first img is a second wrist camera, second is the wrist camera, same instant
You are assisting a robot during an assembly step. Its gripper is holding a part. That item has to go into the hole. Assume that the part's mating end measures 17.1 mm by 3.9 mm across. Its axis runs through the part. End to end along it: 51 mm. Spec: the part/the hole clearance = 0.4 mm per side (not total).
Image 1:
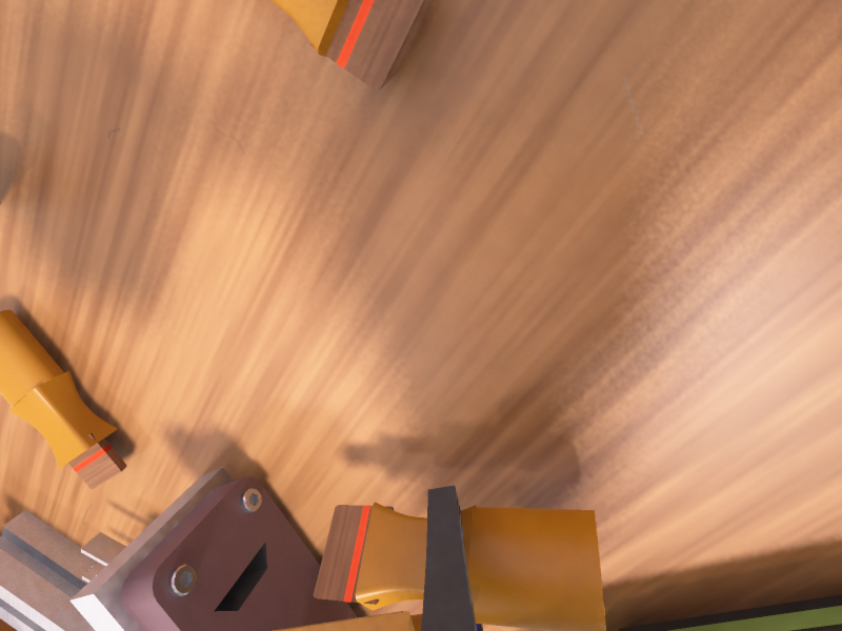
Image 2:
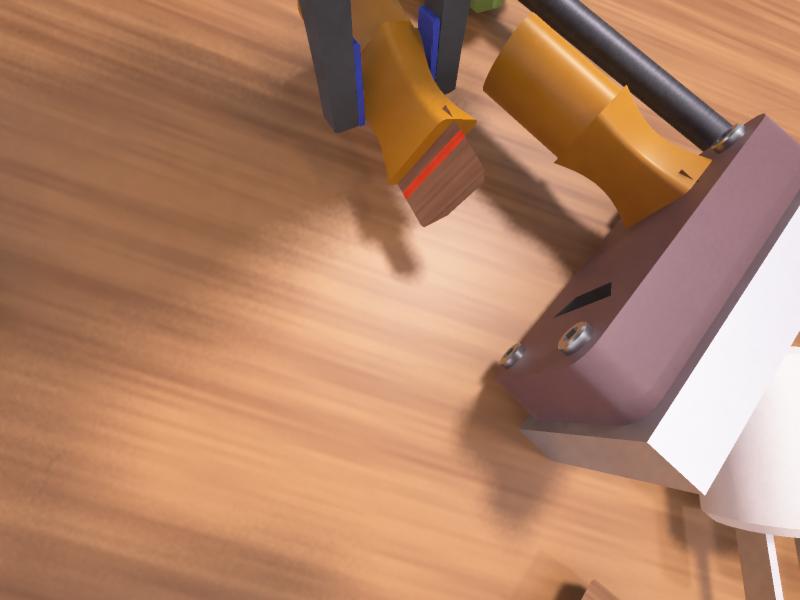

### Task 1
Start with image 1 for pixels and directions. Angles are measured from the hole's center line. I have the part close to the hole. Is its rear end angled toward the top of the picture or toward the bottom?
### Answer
Bottom
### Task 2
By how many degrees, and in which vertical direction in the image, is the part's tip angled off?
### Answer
14° up
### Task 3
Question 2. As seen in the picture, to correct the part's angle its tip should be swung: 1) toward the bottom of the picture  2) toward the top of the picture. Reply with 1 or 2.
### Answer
1
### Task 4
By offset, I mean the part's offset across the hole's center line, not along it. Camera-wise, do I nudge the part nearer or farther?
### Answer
farther
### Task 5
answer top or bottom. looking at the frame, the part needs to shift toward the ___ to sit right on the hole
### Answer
bottom
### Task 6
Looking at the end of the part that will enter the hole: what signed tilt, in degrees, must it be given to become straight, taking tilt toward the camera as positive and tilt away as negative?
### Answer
-14°
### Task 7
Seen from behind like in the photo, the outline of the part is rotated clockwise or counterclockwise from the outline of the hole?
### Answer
counterclockwise
